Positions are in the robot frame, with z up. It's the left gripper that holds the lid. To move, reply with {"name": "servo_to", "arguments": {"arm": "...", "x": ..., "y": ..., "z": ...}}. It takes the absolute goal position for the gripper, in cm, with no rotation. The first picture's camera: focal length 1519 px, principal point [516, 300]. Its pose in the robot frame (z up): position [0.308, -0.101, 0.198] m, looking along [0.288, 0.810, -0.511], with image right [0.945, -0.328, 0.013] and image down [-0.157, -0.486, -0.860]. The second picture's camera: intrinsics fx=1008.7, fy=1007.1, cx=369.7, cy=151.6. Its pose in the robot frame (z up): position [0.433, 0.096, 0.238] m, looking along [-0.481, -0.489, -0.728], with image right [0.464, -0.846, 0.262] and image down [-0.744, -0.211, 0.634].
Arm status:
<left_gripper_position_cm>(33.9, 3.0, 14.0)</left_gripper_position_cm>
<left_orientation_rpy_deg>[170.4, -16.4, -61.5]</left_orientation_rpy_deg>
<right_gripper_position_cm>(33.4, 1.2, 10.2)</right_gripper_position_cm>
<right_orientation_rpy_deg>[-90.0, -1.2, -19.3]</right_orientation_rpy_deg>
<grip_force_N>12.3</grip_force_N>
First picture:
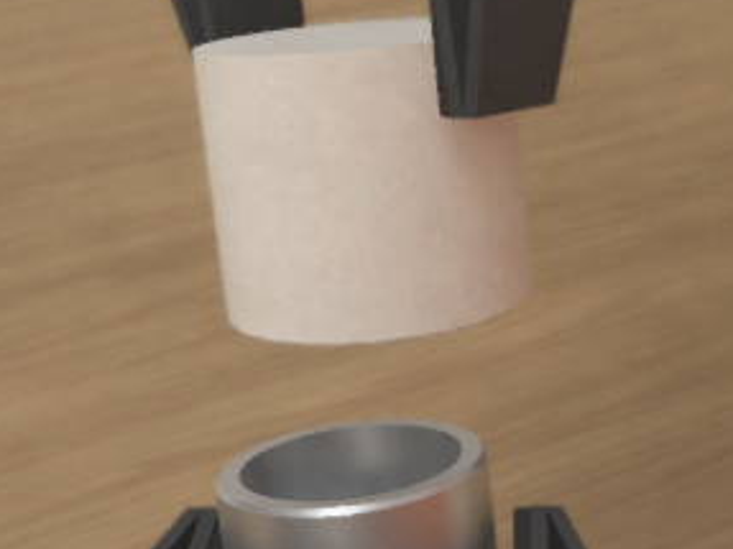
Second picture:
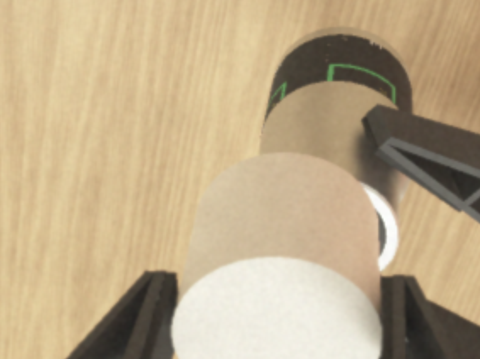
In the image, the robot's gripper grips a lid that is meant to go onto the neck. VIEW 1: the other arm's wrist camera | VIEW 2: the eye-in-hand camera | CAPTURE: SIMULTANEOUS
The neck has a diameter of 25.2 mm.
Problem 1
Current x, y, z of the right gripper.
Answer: (33.4, 1.2, 10.2)

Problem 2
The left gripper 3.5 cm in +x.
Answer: {"name": "servo_to", "arguments": {"arm": "left", "x": 37.4, "y": 3.0, "z": 14.0}}
